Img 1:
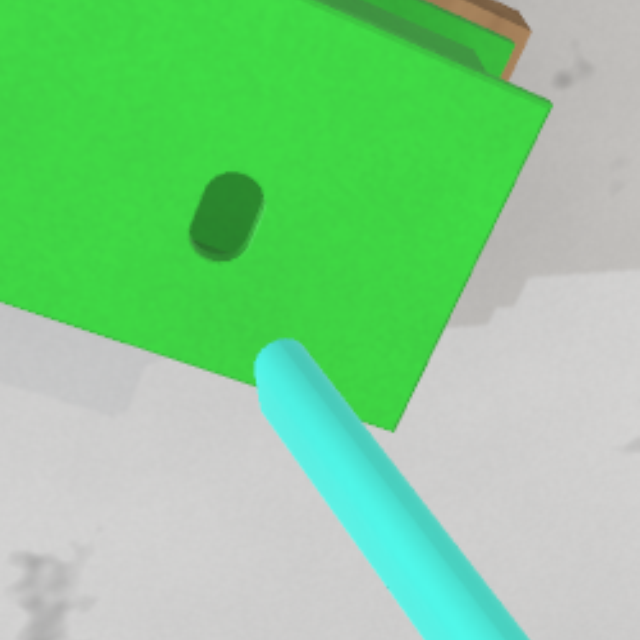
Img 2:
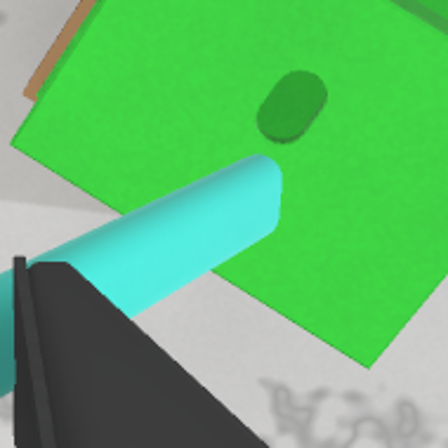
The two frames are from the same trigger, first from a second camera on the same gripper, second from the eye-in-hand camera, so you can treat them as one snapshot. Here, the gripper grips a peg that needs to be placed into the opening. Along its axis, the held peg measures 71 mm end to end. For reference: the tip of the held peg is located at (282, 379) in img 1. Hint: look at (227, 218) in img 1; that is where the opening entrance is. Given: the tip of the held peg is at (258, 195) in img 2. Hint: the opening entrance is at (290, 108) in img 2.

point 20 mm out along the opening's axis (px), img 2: (284, 176)
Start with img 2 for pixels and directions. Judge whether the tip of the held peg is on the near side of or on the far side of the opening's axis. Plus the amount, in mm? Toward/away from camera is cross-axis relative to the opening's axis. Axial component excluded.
near side, 1.2 mm
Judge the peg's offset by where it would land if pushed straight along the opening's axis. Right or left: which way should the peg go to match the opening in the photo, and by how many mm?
Right, 2.1 mm
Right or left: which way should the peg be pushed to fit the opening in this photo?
It should be pushed to the right.
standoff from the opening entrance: 28.5 mm
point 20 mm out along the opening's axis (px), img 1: (243, 317)
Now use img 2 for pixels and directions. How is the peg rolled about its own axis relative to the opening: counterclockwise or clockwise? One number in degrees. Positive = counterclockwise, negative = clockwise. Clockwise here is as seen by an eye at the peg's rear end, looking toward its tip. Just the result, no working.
30
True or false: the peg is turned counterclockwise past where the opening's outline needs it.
True
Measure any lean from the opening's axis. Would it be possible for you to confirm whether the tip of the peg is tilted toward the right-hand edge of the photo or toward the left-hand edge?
It is tilted toward the right-hand edge.
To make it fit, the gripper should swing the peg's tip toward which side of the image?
Left
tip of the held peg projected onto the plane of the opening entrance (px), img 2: (271, 94)
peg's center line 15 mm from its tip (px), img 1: (366, 493)
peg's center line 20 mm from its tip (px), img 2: (172, 241)
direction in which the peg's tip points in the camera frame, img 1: [-0.52, -0.60, 0.61]
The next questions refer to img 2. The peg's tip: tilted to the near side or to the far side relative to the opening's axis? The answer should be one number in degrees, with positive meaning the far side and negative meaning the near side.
9
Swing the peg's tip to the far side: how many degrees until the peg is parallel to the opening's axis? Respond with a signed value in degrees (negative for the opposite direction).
-9
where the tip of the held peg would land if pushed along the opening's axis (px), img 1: (253, 229)
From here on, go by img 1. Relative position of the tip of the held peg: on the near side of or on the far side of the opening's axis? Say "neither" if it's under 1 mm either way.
far side
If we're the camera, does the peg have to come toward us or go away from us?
toward us
